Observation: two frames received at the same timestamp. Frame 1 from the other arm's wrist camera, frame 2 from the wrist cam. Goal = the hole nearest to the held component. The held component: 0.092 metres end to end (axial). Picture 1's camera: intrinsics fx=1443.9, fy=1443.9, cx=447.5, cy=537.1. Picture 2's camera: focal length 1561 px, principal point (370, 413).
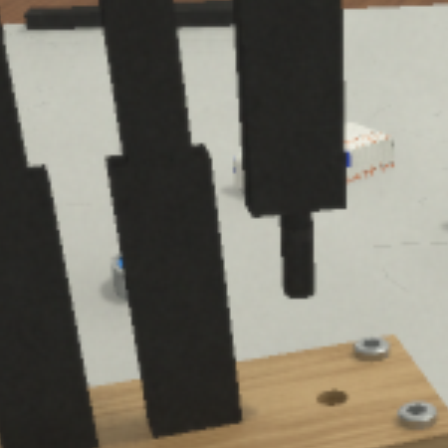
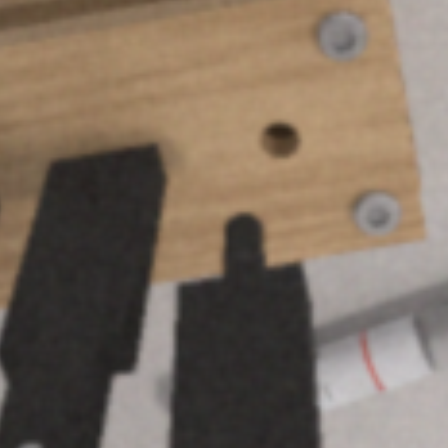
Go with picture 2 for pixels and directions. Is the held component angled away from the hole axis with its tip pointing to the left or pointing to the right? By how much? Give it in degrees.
3 degrees left
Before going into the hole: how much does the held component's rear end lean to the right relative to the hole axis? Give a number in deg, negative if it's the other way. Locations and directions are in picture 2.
3
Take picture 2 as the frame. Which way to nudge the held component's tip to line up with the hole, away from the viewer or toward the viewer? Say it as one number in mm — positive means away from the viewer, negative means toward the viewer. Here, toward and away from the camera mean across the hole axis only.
-1.9
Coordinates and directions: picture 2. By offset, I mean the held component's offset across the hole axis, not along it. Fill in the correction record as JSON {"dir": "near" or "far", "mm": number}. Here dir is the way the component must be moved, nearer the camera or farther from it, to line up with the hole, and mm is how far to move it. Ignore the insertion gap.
{"dir": "near", "mm": 1.9}
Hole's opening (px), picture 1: (332, 397)
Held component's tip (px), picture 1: (299, 292)
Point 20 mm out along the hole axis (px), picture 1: (323, 277)
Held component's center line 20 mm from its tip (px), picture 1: (293, 158)
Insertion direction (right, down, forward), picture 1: [0.03, 0.83, 0.56]
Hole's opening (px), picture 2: (279, 140)
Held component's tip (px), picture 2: (244, 229)
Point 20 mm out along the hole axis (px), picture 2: (276, 223)
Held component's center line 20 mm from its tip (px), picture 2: (245, 328)
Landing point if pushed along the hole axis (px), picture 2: (249, 152)
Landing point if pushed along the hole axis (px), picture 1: (309, 405)
